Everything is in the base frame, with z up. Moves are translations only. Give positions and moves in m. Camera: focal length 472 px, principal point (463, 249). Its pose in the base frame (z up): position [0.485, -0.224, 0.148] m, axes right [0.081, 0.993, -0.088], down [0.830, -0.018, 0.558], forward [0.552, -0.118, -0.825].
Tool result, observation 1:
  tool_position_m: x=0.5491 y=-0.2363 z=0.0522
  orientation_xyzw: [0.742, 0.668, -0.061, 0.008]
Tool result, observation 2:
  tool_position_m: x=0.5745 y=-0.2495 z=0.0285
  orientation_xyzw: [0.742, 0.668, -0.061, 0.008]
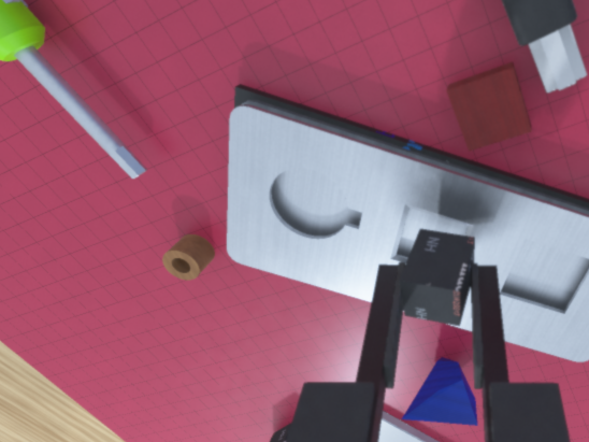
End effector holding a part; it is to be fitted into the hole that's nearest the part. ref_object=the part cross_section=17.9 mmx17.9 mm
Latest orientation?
[0.742, 0.668, -0.061, 0.008]
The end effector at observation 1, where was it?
x=0.5491 y=-0.2363 z=0.0522
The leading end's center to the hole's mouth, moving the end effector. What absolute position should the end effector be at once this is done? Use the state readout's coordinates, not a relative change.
x=0.5778 y=-0.2573 z=0.0178
